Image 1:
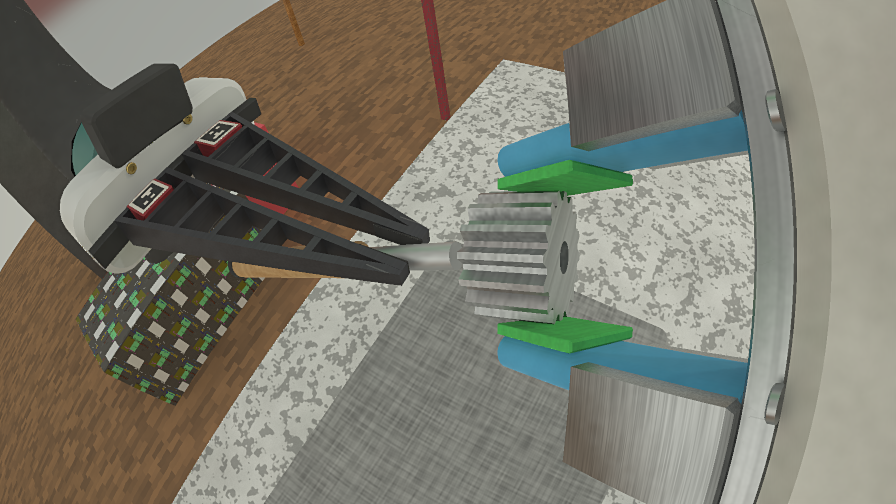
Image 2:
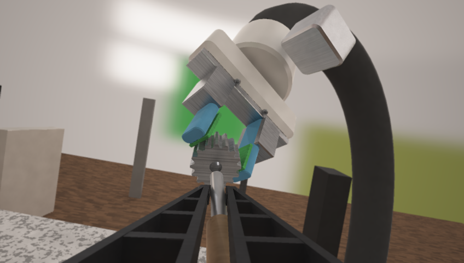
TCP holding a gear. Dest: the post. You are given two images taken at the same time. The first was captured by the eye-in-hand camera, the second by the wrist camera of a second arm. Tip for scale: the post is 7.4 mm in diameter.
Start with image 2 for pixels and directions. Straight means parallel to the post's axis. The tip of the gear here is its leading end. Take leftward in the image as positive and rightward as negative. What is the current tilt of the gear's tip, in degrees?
3°
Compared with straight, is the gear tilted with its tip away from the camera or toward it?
It's tilted with its tip toward the camera.
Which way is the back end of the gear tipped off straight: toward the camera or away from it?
The back end is tipped away from the camera.
